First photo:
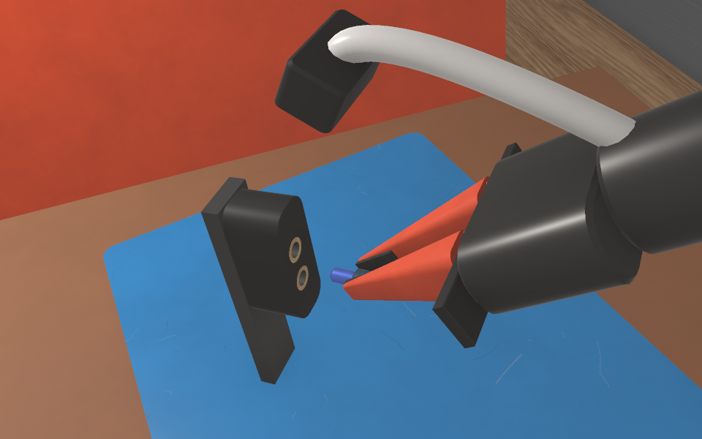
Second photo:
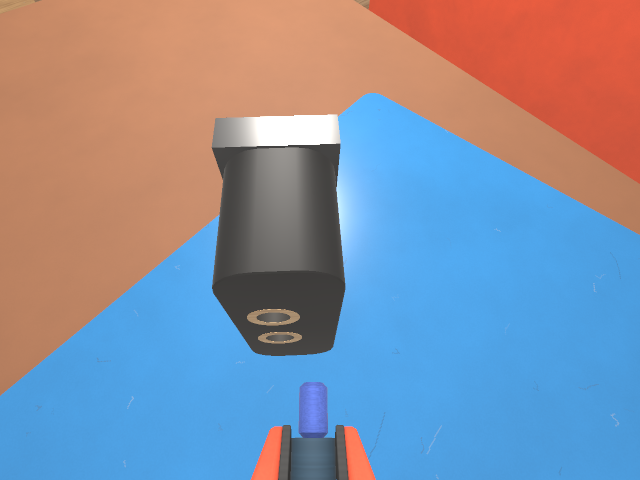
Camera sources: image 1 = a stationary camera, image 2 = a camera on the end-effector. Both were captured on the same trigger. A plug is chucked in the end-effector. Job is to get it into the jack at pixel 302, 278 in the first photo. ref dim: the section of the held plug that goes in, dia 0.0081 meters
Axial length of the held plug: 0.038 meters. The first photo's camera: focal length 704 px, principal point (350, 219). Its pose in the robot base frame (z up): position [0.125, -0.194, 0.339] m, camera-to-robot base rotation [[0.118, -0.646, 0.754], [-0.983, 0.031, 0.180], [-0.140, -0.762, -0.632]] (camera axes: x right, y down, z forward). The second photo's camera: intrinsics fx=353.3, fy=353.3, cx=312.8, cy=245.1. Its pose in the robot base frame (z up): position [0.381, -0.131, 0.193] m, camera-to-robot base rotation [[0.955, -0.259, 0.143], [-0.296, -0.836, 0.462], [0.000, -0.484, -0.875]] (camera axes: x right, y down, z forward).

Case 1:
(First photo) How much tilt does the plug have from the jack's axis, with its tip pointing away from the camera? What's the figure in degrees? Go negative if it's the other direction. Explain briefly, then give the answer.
If it were straight, the plug would be seen about 68° from end-on
It's seen about 67° from end-on
Its rear end leans 68 - 67 = 1° closer to the camera, so its tip points farther from the camera
So: +1
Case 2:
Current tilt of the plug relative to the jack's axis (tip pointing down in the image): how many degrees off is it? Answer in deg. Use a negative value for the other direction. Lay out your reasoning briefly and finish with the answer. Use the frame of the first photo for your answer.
Tip at (332, 274)
10 mm back along its center line: (349, 278)
If it were straight, that would be at (350, 277)
The difference has a component of 0.8 px down in the image
At about 1.92 px/mm, that's 0.8 / 1.92 = 0.4 mm
Its rear end leans asin(0.4 / 10) = 2° that way, so its tip points up in the image
So: -2
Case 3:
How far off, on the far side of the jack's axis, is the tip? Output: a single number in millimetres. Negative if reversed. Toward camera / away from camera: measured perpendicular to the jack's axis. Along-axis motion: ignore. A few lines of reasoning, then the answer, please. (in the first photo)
The first photo: tip at (332, 274), jack at (302, 278)
The second photo: tip at (313, 383), jack at (280, 337)
Let g be the gap along the axis, d the offset away from the first photo's camera, and s the offset downward in the first photo
s ≈ -4.8 mm
In the first photo it looks 15.2 mm out along the axis: 0.91 g + 0.42 d = 15.2
In the second photo it looks 9.7 mm across the axis (right is positive): 0.73 d - 0.69 s = 9.7
Solving: g = 12.7 mm, d = 8.8 mm
So: +8.8
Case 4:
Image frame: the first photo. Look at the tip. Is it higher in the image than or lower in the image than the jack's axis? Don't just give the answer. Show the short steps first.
Tip at (332, 274), jack at (302, 278)
Gap along the axis ≈ 12.7 mm
Pushed straight in, it lands at (310, 270)
Its miss has a component of 9.1 px up in the image
Scale that way ≈ 1.9 px/mm
Offset = 9.1 / 1.9 = 4.8 mm
So: higher
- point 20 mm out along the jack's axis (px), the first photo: (337, 284)
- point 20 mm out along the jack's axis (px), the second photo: (279, 411)
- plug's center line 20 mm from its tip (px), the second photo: (313, 463)
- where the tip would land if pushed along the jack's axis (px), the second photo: (311, 339)
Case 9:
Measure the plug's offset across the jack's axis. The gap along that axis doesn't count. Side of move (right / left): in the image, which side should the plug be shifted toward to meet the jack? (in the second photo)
Left
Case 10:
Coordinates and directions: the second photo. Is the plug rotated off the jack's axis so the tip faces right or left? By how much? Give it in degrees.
right, 2°
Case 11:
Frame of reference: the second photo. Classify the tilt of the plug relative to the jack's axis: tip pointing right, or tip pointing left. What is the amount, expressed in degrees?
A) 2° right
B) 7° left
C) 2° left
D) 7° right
A
